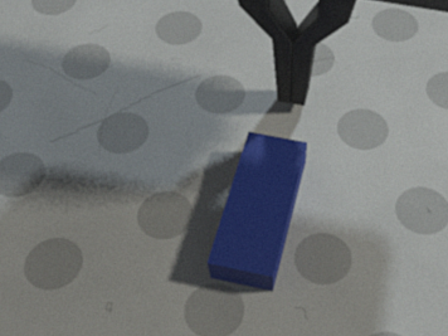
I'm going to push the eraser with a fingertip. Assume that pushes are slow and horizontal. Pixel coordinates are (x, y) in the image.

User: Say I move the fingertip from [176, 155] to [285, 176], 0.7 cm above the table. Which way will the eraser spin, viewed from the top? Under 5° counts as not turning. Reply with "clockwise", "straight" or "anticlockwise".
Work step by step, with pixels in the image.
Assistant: In the image, it goes mostly right.
The center of mass is at [260, 208].
The push's line passes above the center of mass.
Pushing right, above the center of mass, turns it clockwise.
Answer: clockwise
